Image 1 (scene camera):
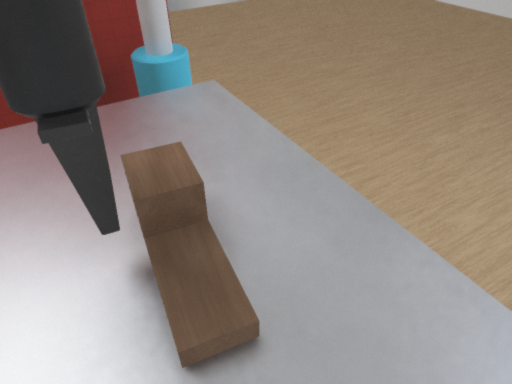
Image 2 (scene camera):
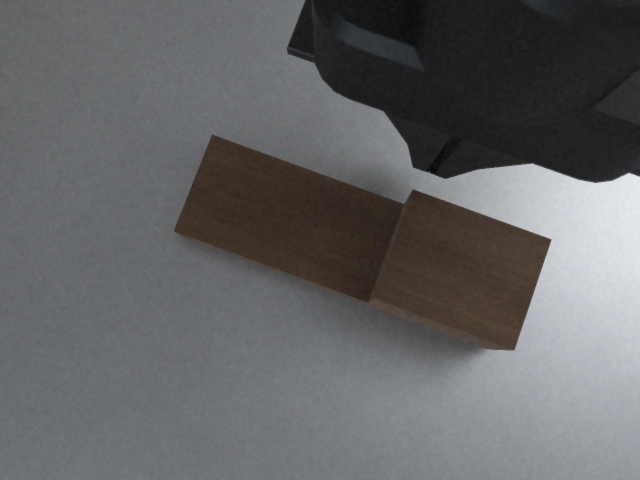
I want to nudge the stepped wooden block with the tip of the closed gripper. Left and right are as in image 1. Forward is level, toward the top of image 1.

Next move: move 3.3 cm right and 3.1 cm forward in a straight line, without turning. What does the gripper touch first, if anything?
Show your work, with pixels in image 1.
Path of the gripper's tip: (110, 227) to (163, 198)
Height above the table: 3.3 cm to 3.3 cm
After 1.3 cm, a finger hits the stepped wooden block at (134, 200).
Answer: The stepped wooden block
